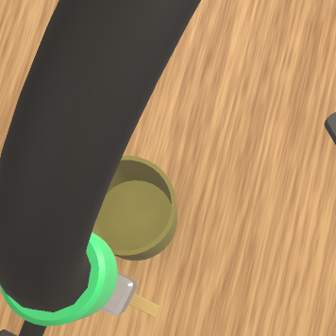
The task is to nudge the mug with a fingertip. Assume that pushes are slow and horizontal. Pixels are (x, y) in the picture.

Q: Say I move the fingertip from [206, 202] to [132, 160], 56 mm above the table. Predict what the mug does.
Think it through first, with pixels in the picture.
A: In the picture, it goes mostly left.
The center of mass is at [127, 207].
The push's line passes above the center of mass.
Pushing left, above the center of mass, turns it counterclockwise.
Answer: It slides, and turns counterclockwise by about 25° (seen from above).
